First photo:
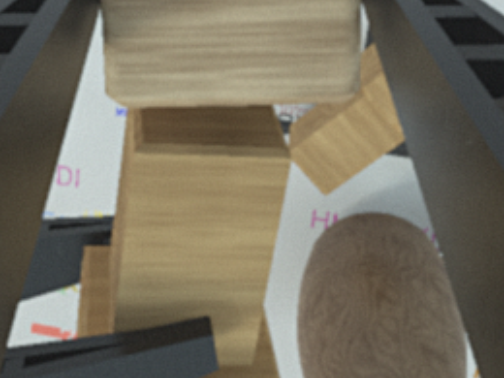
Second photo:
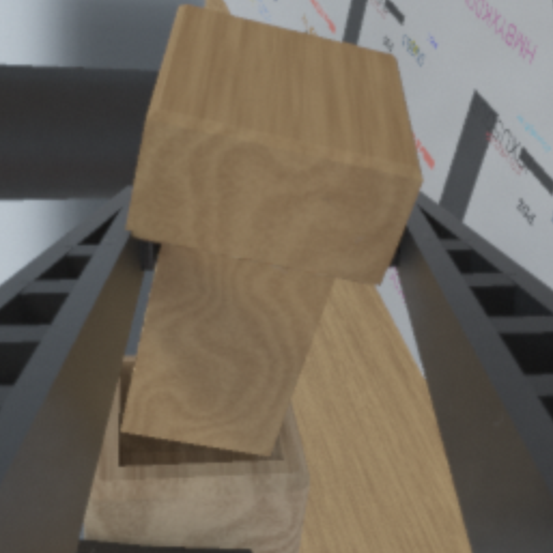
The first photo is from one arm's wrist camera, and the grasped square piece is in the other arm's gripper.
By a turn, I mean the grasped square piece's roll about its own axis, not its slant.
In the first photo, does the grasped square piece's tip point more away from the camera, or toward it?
Toward

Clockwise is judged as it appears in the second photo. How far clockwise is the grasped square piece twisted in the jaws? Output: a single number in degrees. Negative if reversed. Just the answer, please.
2

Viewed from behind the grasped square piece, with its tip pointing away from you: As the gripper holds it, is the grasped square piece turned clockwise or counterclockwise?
Clockwise

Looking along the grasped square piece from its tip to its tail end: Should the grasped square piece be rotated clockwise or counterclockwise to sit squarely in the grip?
Clockwise

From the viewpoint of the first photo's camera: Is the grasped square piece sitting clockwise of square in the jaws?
No
